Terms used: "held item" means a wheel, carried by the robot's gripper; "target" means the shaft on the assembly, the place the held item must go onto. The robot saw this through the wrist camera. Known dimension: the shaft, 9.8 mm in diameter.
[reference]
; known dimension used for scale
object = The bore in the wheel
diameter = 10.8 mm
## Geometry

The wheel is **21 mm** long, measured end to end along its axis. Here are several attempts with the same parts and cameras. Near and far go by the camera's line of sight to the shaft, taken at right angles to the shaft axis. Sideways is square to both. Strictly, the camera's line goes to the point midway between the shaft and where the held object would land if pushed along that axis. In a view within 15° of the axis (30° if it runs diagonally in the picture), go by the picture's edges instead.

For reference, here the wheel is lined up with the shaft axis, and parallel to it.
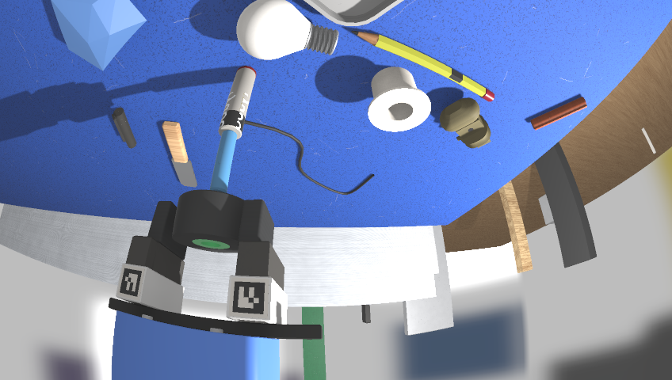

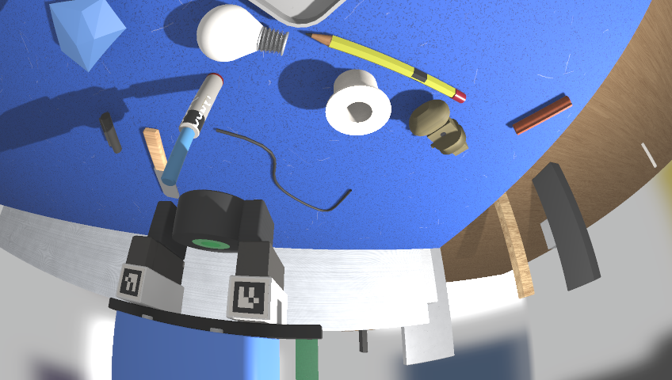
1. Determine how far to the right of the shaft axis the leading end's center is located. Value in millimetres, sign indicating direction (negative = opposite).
+30.3
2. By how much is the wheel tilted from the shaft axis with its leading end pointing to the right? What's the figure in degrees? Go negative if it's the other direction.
-4.9

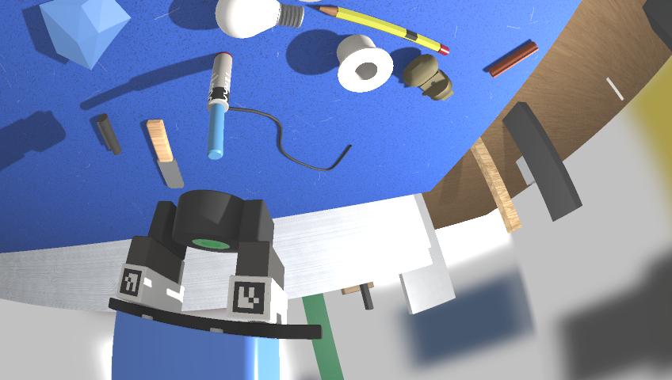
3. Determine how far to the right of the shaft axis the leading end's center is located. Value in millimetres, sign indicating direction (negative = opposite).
+0.5
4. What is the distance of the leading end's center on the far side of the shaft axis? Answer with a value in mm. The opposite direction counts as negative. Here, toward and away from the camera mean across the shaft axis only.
+1.5
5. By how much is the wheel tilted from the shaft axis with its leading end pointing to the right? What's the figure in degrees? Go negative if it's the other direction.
+10.1

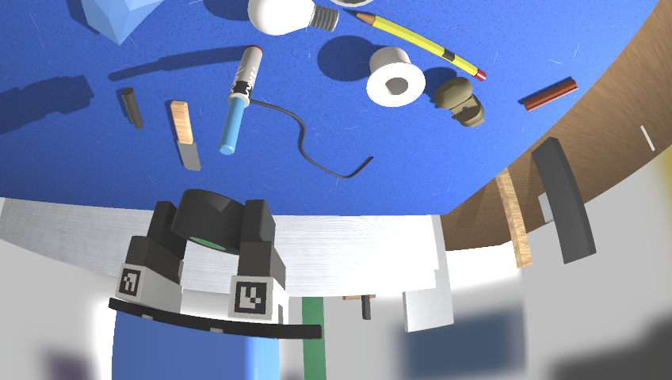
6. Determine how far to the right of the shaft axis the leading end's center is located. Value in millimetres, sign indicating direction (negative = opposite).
+1.7
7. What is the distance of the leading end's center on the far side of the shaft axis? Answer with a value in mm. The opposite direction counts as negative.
+1.9
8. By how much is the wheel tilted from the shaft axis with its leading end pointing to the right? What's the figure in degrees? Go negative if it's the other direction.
+9.9

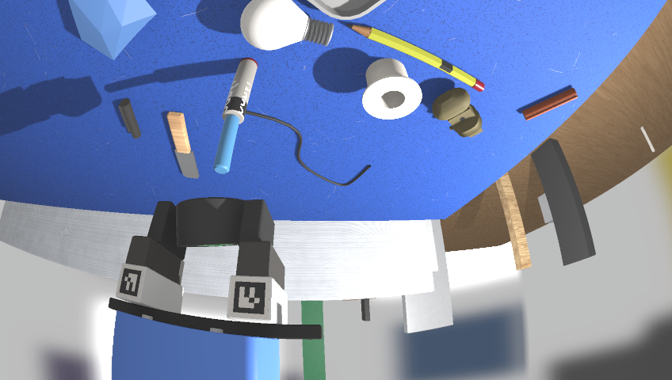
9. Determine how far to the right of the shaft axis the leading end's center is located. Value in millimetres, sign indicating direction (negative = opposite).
-0.8
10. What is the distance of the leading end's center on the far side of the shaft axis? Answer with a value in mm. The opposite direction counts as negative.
-4.3
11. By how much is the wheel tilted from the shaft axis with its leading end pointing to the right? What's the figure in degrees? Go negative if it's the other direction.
-10.4

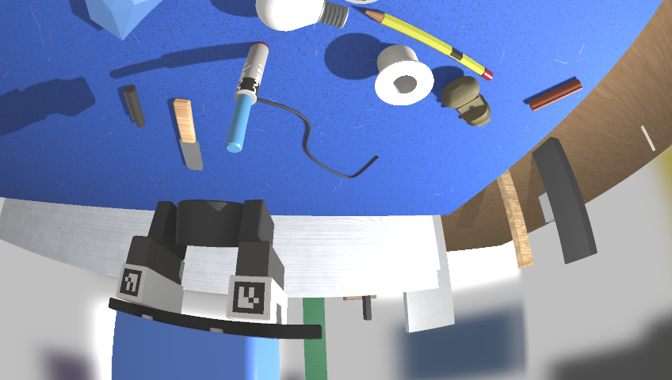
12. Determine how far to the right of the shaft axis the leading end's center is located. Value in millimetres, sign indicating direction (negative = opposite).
-4.4
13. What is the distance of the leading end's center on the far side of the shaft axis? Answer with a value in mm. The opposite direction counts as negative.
+7.5
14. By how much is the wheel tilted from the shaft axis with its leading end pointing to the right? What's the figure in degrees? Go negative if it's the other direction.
-5.8

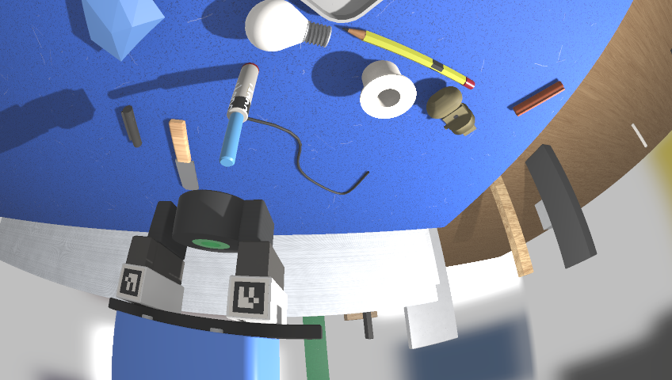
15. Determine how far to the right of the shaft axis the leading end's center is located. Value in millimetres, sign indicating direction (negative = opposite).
-1.8
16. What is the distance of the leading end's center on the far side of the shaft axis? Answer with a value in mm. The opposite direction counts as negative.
-0.5

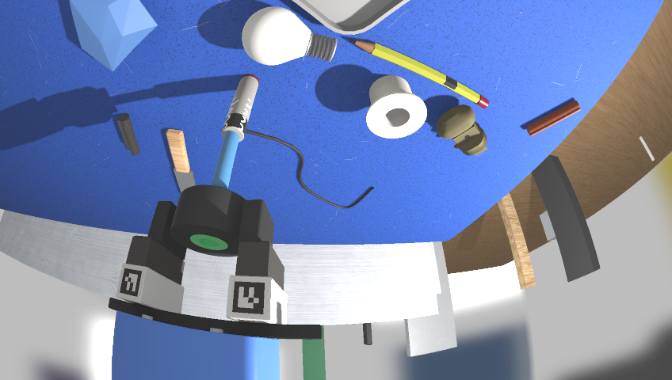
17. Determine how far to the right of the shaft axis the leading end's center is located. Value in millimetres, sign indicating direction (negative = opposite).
+0.4
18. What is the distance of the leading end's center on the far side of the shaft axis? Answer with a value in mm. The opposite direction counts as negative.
0.0
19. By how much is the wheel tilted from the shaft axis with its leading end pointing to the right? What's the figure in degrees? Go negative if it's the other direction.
+1.5
